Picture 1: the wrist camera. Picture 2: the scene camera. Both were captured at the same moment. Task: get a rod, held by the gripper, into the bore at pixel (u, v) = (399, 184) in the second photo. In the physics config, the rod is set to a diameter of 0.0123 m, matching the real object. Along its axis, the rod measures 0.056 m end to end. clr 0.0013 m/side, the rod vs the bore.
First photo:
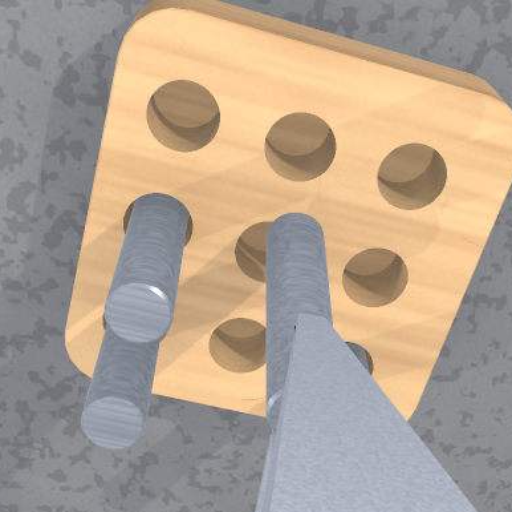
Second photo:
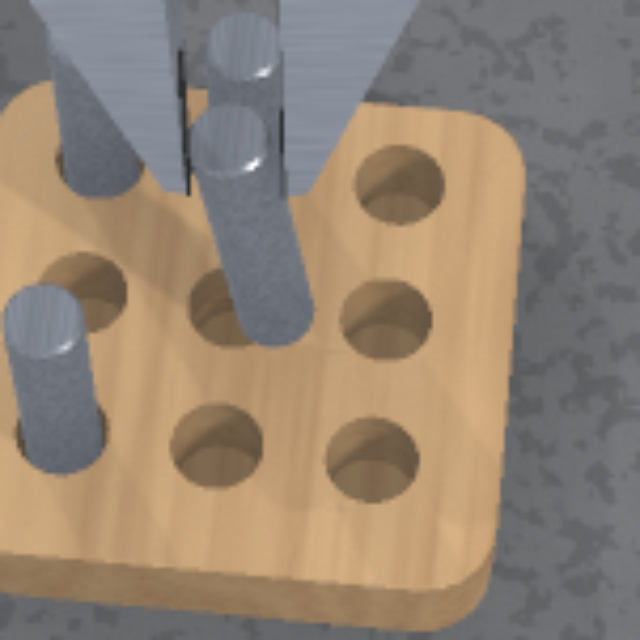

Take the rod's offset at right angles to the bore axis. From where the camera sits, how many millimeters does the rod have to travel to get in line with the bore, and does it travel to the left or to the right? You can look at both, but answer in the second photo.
19.6 mm, to the right

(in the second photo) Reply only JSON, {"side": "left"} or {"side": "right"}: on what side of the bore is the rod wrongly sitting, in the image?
{"side": "left"}

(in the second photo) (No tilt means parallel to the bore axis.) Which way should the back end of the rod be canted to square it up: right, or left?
It should be canted right.

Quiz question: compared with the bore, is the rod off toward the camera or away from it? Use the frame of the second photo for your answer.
Toward it
